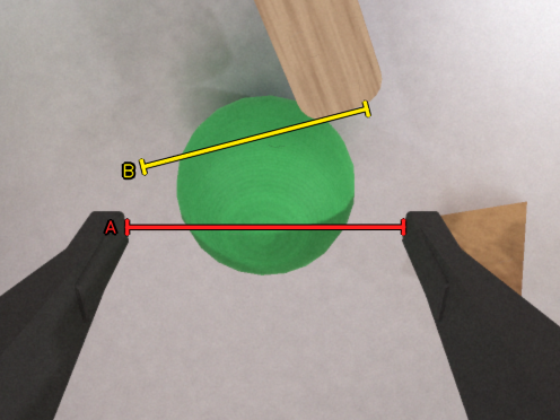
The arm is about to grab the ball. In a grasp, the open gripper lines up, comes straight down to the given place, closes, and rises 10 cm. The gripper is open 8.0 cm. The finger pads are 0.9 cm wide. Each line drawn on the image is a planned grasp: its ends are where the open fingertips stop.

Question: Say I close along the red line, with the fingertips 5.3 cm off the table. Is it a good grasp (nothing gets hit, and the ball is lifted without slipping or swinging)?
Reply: No.
